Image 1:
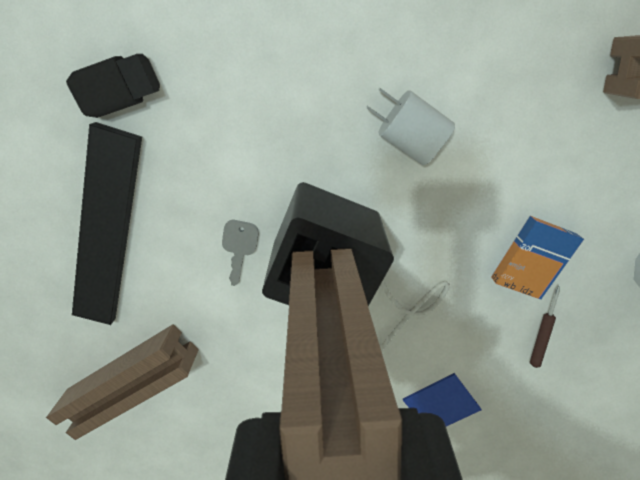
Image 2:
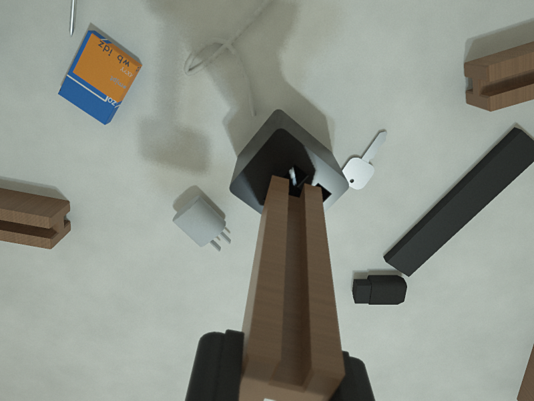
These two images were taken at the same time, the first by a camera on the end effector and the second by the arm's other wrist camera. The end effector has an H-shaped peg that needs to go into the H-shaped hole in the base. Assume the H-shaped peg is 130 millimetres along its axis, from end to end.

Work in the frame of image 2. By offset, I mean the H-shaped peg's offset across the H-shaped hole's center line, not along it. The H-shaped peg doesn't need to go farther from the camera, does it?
Yes, it does.
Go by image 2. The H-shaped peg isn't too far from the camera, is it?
No, it isn't.
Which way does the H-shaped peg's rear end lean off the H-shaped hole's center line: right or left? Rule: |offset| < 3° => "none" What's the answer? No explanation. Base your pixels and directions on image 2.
Left
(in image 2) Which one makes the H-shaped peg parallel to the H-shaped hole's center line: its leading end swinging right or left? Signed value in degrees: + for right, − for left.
-5
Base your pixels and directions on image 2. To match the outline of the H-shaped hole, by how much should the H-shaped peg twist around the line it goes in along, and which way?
Clockwise, 25°.
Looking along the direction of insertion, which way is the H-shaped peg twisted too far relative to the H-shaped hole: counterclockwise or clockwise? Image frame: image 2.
counterclockwise
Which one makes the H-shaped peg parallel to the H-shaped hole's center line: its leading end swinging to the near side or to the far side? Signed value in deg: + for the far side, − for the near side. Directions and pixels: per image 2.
4
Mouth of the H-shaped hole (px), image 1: (313, 267)
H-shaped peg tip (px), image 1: (323, 276)
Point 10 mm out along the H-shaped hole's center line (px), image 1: (313, 276)
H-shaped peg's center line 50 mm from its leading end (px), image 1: (328, 322)
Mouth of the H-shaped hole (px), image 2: (296, 196)
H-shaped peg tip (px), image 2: (290, 201)
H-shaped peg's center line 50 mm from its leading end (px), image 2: (288, 248)
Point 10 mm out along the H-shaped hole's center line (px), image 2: (298, 203)
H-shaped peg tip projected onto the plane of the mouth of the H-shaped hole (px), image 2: (289, 195)
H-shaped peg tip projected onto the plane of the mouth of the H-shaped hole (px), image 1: (323, 267)
